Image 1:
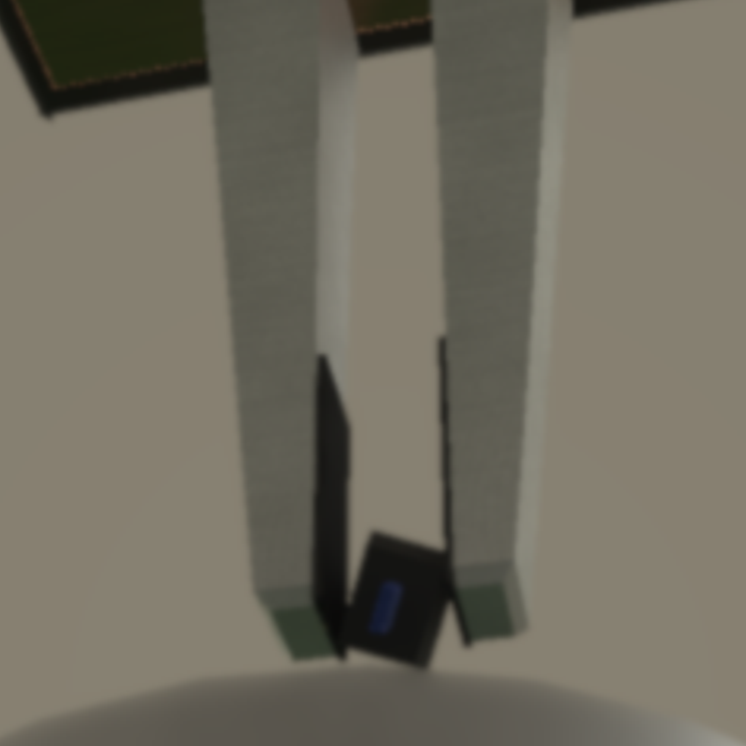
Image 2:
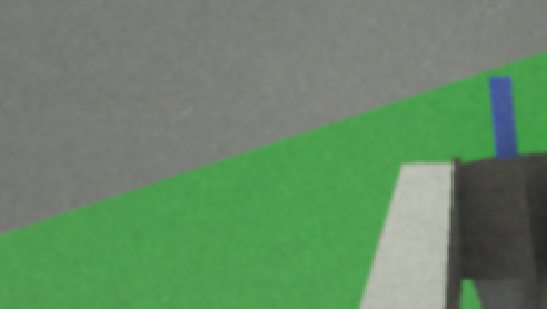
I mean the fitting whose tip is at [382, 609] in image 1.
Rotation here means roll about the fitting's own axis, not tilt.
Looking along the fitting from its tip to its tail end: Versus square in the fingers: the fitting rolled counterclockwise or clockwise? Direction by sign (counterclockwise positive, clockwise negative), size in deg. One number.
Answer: -23
